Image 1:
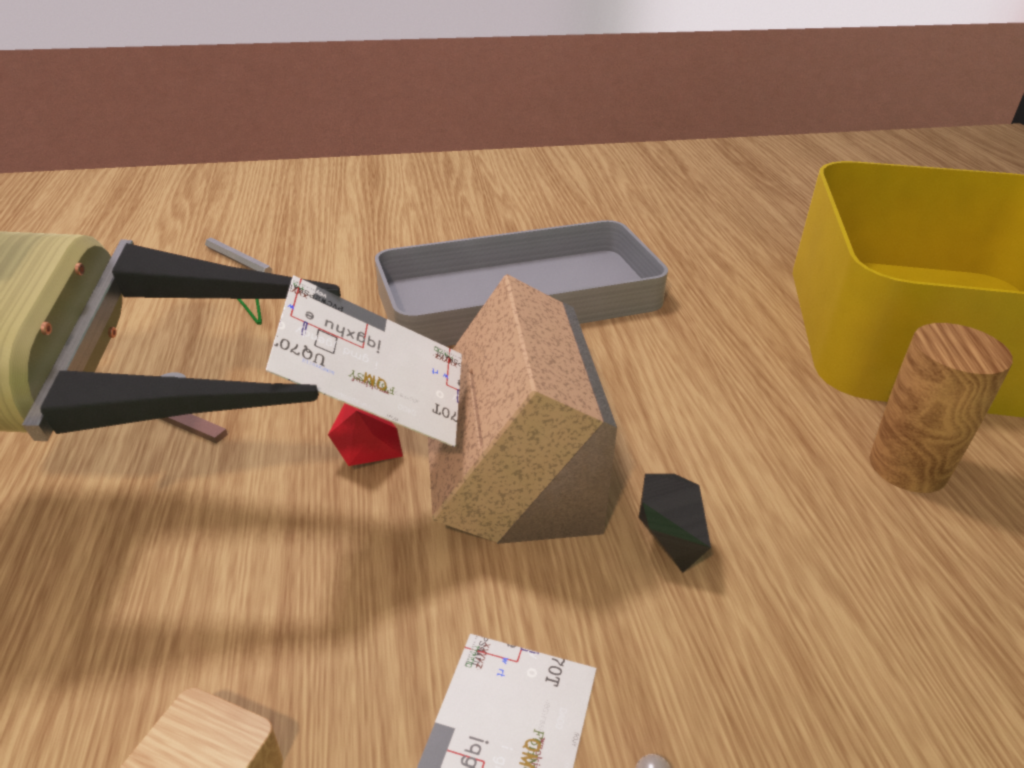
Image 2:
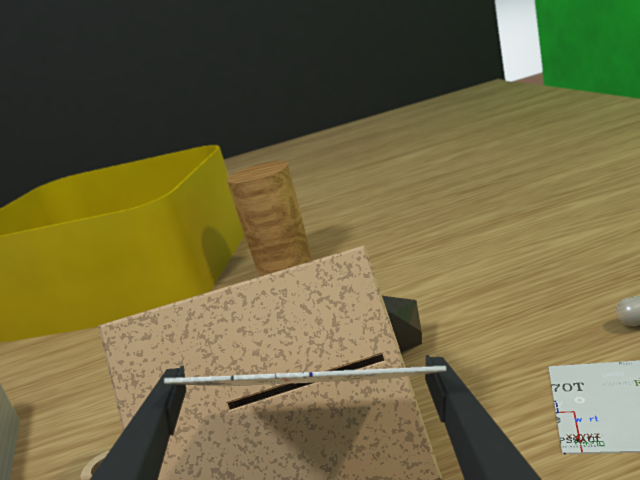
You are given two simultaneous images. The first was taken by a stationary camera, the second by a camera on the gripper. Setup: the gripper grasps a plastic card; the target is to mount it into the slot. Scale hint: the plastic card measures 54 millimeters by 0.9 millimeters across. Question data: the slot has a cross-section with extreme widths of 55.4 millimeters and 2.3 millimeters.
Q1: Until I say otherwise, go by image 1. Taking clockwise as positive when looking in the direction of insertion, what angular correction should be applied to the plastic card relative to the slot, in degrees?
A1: -15°
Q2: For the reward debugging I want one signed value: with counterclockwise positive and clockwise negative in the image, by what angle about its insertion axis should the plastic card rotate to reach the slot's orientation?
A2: 15°
